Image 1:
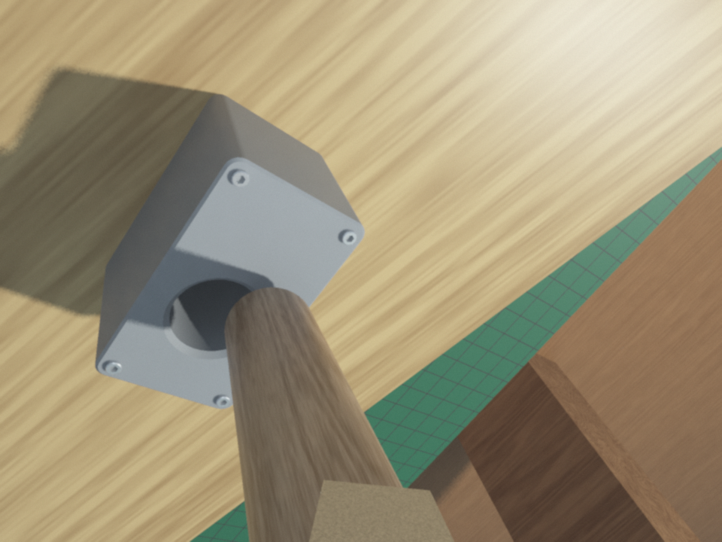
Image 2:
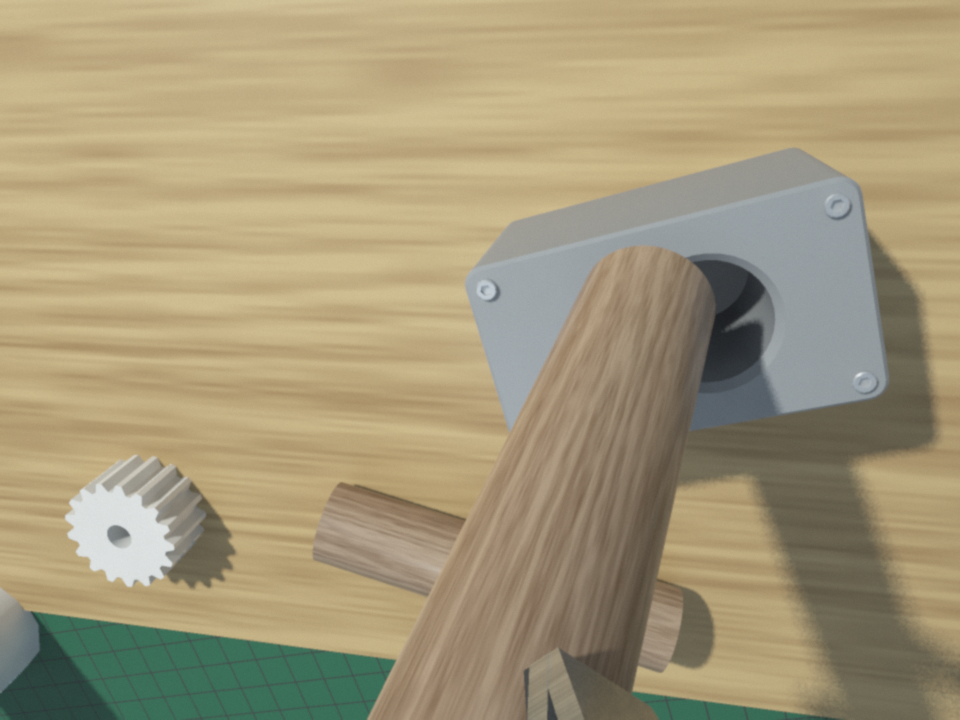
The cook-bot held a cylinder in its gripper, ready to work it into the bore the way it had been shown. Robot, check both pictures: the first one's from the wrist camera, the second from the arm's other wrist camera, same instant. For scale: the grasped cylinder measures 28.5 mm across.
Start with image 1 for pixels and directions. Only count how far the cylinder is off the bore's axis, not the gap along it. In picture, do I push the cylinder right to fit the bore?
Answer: No
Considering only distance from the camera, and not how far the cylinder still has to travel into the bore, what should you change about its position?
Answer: Move it farther from the camera
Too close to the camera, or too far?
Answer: Too close.
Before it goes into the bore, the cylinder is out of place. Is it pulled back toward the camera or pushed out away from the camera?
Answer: Pulled back
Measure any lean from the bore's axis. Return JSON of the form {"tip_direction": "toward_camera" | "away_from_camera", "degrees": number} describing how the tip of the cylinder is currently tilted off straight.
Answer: {"tip_direction": "away_from_camera", "degrees": 17.0}
